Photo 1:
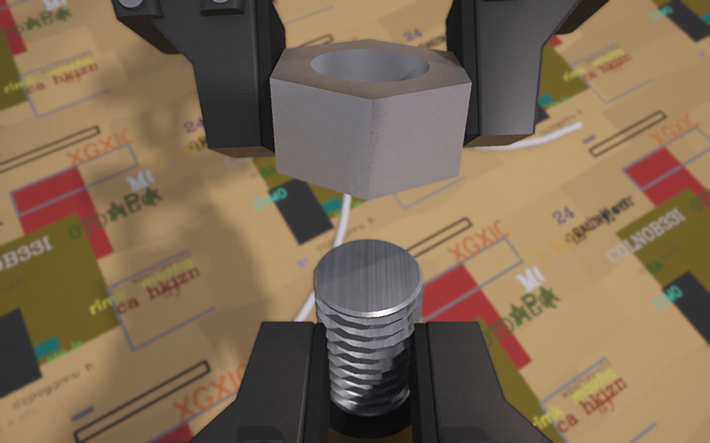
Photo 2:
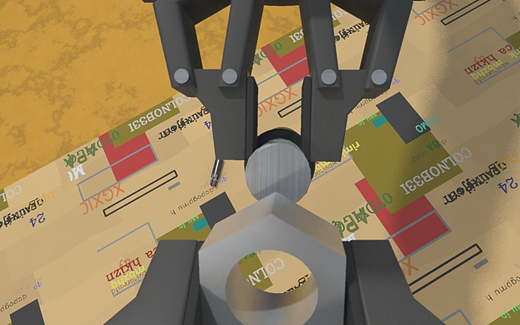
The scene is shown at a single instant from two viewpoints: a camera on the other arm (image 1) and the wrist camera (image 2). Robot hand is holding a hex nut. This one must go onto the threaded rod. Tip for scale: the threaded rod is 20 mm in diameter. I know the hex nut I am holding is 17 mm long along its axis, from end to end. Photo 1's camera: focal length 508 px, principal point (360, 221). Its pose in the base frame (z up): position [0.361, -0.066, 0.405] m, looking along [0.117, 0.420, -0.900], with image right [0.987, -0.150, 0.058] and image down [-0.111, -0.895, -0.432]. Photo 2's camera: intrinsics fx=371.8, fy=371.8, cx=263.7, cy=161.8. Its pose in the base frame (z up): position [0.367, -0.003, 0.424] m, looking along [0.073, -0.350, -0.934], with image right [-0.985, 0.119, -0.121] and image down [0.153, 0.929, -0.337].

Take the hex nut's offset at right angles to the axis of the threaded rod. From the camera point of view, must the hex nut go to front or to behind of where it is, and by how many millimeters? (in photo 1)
To front, 20.5 mm
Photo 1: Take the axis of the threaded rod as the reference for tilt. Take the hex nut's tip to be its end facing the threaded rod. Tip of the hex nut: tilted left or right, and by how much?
Left by 2°
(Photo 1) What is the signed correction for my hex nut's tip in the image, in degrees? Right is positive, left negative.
2°
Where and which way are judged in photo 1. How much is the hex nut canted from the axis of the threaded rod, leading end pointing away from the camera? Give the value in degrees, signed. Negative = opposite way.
-6
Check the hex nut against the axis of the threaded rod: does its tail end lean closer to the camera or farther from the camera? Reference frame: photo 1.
farther
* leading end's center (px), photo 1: (367, 153)
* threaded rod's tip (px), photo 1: (367, 272)
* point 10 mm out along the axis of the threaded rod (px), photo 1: (367, 228)
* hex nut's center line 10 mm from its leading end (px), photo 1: (369, 102)
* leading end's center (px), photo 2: (275, 258)
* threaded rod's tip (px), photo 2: (277, 175)
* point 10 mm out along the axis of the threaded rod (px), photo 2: (276, 180)
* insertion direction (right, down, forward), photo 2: [0.06, -0.10, 0.99]
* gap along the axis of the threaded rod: 1.19 cm
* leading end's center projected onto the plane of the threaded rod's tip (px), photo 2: (276, 243)
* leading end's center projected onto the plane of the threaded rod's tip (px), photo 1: (367, 202)
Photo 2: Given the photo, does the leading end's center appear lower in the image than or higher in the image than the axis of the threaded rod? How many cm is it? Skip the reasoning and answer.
2.05 cm lower
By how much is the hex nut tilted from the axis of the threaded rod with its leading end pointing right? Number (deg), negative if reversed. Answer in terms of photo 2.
2
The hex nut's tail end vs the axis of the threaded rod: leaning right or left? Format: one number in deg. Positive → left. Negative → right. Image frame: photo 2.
2
